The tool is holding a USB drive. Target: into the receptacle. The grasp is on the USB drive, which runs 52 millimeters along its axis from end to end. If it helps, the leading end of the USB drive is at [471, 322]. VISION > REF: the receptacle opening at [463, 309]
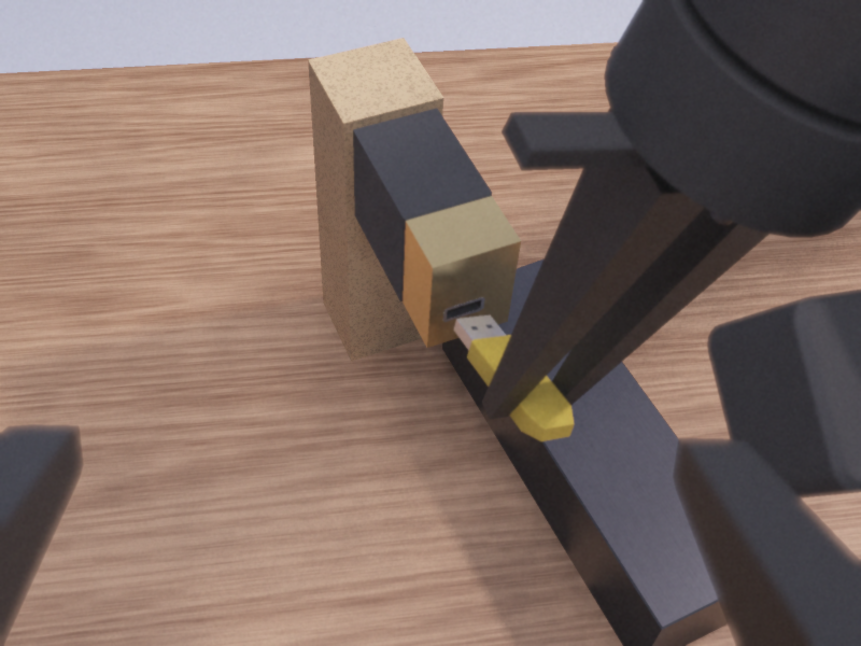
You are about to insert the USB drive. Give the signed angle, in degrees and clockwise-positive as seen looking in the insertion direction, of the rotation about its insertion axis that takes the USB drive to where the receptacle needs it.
-15.6°
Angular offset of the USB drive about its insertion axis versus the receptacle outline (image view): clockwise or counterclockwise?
clockwise
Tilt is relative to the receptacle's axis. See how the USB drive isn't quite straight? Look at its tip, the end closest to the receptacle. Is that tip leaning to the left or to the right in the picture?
Left
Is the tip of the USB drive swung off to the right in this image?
No.
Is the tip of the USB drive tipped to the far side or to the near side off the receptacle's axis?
Far side
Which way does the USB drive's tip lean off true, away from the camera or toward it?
Away
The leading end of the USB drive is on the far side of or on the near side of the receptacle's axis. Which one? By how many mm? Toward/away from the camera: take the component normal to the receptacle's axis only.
9 mm to the near side
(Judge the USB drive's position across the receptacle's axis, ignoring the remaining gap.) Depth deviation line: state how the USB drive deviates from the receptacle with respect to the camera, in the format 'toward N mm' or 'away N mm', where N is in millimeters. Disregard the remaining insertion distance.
toward 9 mm
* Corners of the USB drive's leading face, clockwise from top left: [456, 318], [490, 314], [486, 326], [453, 330]
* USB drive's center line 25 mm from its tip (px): [510, 372]
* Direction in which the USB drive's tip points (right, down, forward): [-0.43, -0.58, 0.69]
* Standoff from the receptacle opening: 11 mm
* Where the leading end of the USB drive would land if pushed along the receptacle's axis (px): [456, 295]
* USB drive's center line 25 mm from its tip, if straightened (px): [507, 384]
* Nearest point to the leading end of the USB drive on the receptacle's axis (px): [478, 335]
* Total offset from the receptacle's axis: 9 mm
